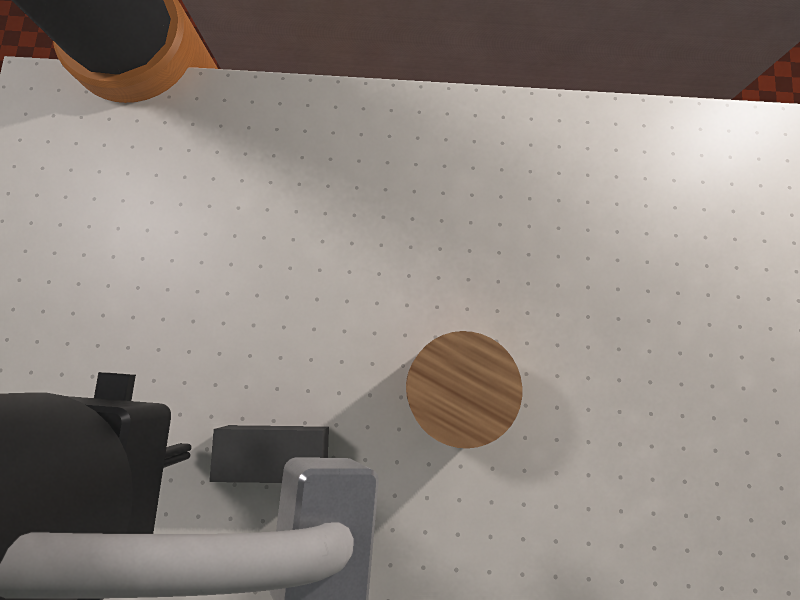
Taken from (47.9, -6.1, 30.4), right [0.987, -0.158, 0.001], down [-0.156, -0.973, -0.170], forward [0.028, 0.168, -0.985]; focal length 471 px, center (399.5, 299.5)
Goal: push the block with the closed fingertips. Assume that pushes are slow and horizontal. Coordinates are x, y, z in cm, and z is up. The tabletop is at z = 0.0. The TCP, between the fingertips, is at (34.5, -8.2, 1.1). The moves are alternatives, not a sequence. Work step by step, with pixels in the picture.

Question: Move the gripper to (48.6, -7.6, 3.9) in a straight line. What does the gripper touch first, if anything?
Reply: Path of the gripper's tip: (183, 451) to (417, 405)
Height above the table: 1.1 cm to 3.9 cm
After 1.9 cm, a finger hits the block at (213, 444).
Answer: The block

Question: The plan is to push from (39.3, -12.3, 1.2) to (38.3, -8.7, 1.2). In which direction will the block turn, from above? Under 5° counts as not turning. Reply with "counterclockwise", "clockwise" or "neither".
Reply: Center of mass: (272, 452)
Path: (271, 509) to (247, 450)
Looking along the push, its line passes 1.3 cm left of the center of mass.
Pushing on the left turns it clockwise.
Answer: clockwise

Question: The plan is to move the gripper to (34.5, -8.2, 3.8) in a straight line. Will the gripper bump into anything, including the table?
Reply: Path of the gripper's tip: (183, 451) to (161, 458)
Height above the table: 1.1 cm to 3.8 cm
Nothing is in the way.
Answer: No

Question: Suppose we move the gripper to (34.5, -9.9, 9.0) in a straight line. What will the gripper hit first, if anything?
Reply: Path of the gripper's tip: (183, 451) to (103, 520)
Height above the table: 1.1 cm to 9.0 cm
Nothing is in the way.
Answer: Nothing

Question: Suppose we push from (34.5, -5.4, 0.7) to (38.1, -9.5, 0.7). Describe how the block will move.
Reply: Center of mass: (272, 452)
Path: (182, 403) to (249, 462)
Looking along the push, its line passes 1.4 cm right of the center of mass.
Pushing on the right turns it counterclockwise.
Answer: It slides, and turns counterclockwise by about 15° (seen from above).
